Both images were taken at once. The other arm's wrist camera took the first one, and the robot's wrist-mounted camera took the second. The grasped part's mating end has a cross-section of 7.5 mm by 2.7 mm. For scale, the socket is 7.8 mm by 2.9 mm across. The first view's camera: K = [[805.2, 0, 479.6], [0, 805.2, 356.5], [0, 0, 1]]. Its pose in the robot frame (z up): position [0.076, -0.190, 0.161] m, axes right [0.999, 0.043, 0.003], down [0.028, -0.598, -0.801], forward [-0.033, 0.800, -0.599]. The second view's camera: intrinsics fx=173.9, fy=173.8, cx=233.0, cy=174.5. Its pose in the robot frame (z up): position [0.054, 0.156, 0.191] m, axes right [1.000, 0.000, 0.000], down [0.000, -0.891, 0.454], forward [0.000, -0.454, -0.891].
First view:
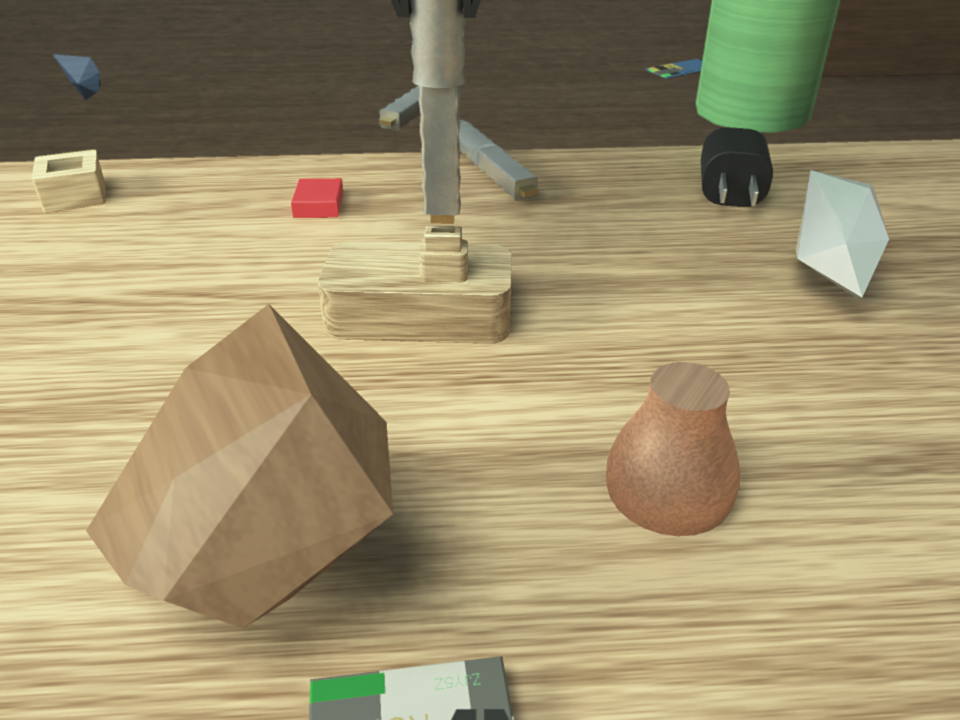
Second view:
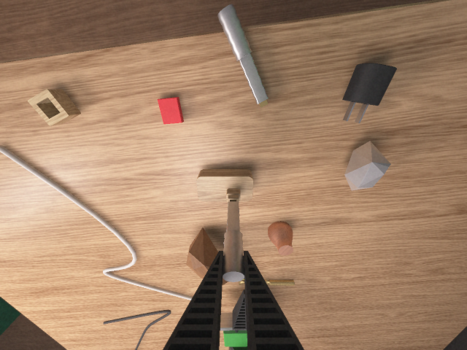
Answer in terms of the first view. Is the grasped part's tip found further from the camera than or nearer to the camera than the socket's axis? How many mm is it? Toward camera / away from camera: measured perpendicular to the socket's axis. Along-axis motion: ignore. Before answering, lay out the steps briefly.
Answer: The first view: tip at [442, 221], socket at [443, 230]
The second view: tip at [233, 202], socket at [233, 200]
Let g be the gap along the axis, d the offset away from the first view's camera, and s the offset to the right in the first view
s ≈ -0.1 mm
In the first view it looks 2.8 mm out along the axis: 0.88 g + 0.47 d = 2.8
In the second view it looks 1.8 mm out along the axis: 0.58 g - 0.81 d - 0.08 s = 1.8
Solving: g = 3.2 mm, d = 0.0 mm
Answer: 0.0 mm

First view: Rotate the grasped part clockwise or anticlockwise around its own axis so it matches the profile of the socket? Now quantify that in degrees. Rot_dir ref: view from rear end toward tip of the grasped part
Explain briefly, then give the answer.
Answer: Across its tip, its midline runs from [431, 221] to [454, 222]
Matched to the socket, that would run from [431, 221] to [454, 222]
So it's rolled about 0°
Answer: 0°
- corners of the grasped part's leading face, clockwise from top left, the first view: [431, 219], [454, 220], [454, 224], [430, 223]
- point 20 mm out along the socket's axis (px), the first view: [441, 173]
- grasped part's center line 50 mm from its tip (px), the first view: [438, 65]
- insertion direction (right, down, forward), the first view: [0.00, 0.80, 0.60]
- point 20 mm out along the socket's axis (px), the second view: [233, 212]
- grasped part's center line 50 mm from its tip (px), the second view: [233, 239]
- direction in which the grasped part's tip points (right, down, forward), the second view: [0.00, -0.46, 0.89]
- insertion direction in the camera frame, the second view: [0.00, -0.45, 0.89]
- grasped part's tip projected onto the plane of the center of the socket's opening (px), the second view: [233, 200]
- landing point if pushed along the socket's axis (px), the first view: [442, 230]

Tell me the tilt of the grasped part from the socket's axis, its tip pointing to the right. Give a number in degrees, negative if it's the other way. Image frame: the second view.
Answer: 0
